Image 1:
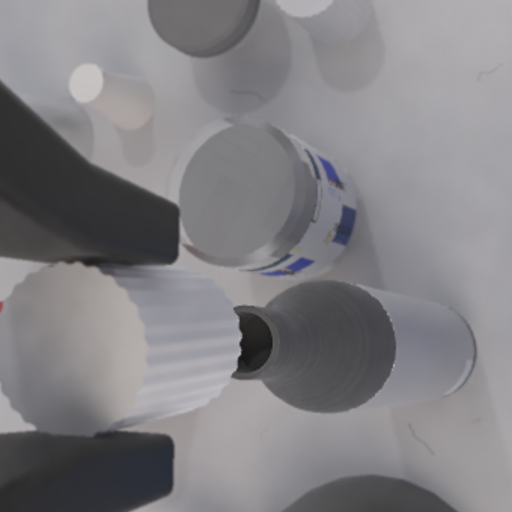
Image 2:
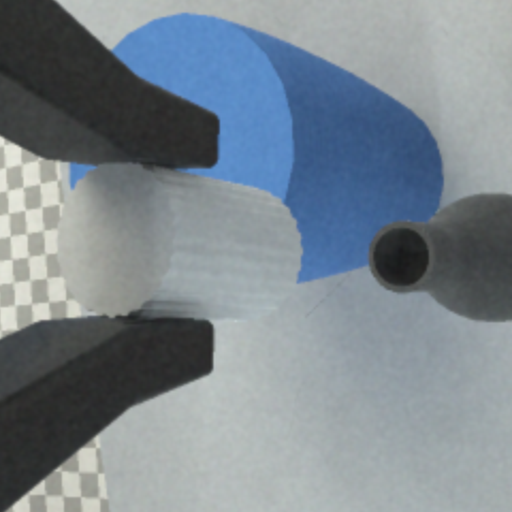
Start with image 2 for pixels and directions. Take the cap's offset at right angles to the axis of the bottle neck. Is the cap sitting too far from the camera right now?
Yes
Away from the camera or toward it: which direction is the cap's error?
Away from the camera.
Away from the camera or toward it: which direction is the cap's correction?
Toward the camera.
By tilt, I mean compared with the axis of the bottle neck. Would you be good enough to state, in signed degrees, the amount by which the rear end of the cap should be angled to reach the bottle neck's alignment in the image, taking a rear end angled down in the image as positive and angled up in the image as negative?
+4°
